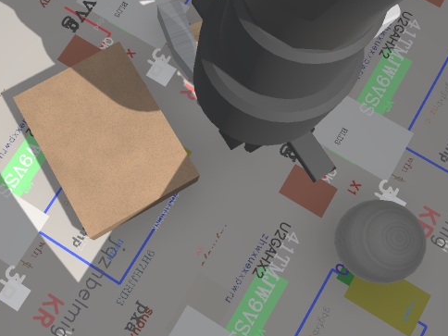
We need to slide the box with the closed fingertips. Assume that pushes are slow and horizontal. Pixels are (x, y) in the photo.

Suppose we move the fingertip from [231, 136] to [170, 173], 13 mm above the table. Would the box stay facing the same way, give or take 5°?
No.
